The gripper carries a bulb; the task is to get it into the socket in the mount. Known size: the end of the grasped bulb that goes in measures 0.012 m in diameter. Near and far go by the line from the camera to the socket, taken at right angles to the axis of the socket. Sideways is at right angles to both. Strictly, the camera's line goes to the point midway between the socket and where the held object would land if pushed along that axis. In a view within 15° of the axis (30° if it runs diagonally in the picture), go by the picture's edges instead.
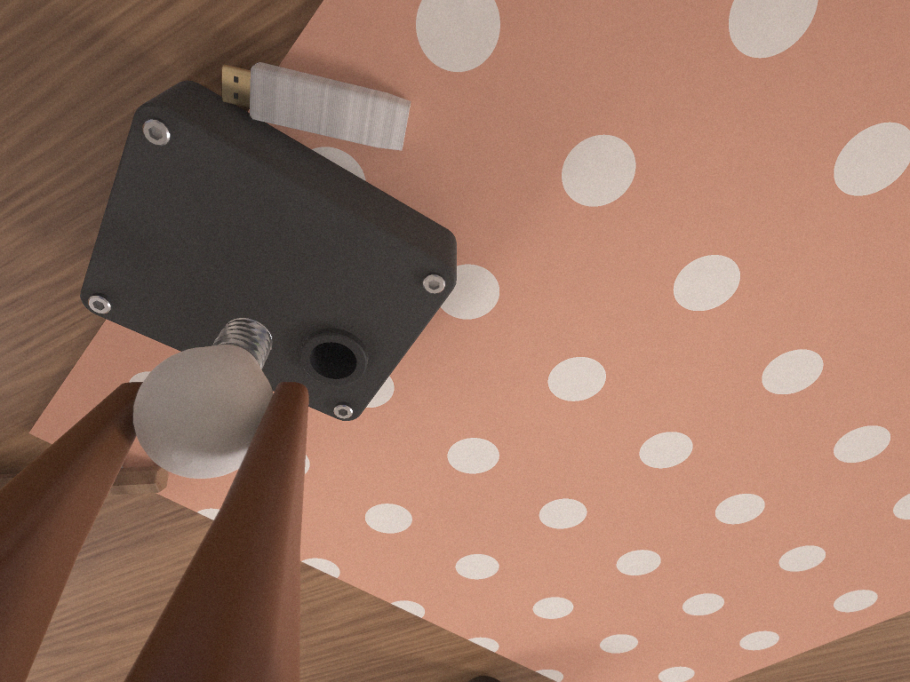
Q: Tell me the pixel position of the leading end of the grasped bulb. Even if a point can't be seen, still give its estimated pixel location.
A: [248, 337]

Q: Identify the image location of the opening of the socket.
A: [333, 361]

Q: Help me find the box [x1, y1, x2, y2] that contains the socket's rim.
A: [309, 342, 356, 379]

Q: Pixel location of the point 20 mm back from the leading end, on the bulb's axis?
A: [219, 389]

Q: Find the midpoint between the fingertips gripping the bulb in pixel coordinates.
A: [216, 390]

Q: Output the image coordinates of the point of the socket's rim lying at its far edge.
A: [326, 377]

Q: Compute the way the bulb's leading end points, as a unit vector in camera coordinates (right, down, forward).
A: [0.00, -0.55, 0.83]

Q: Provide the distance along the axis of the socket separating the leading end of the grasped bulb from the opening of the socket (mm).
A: 11.7

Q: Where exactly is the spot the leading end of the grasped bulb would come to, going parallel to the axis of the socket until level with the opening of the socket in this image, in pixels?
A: [261, 310]

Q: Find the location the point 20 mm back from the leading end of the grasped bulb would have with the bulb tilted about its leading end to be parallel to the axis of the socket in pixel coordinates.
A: [221, 392]

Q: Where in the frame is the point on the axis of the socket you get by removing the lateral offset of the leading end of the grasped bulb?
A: [325, 389]

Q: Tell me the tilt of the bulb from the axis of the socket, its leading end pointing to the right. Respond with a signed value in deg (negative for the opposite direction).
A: 1

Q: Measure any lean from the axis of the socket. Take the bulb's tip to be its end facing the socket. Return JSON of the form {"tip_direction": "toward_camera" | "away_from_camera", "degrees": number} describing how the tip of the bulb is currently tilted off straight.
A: {"tip_direction": "away_from_camera", "degrees": 2}

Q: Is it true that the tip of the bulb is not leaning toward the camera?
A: Yes

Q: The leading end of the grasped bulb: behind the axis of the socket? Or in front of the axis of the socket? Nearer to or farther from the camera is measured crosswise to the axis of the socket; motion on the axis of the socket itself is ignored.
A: In front

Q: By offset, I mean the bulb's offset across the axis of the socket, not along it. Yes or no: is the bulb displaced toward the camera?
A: Yes
